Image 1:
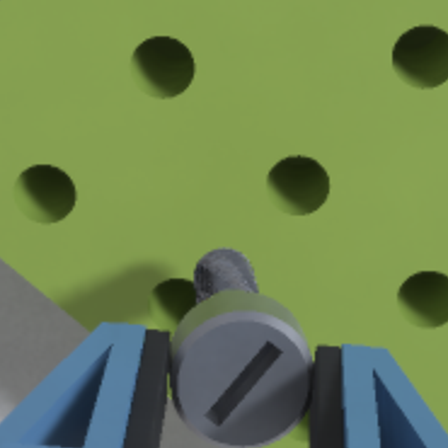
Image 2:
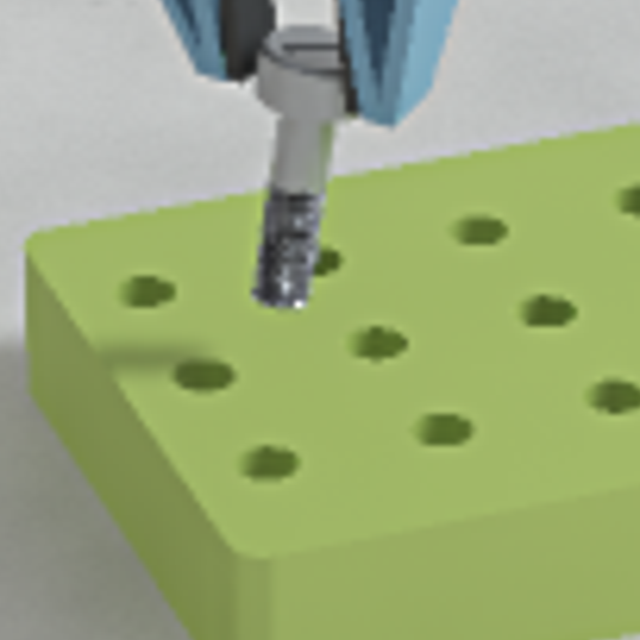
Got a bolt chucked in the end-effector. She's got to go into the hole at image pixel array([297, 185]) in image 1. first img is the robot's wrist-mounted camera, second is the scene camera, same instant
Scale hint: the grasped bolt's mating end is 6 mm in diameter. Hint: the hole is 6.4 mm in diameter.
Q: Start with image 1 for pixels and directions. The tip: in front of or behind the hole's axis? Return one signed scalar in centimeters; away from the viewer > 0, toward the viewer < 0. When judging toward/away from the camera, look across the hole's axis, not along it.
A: +0.72
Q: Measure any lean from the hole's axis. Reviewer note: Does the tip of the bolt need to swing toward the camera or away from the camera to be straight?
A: The tip needs to swing 6.9° toward the camera.
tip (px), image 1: (223, 275)
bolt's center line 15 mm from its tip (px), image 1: (233, 328)
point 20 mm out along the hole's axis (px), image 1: (298, 266)
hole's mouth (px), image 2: (375, 343)
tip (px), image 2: (279, 298)
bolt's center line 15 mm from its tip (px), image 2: (300, 162)
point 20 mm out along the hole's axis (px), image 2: (375, 166)
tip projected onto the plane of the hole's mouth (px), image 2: (280, 357)
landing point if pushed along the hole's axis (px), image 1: (227, 248)
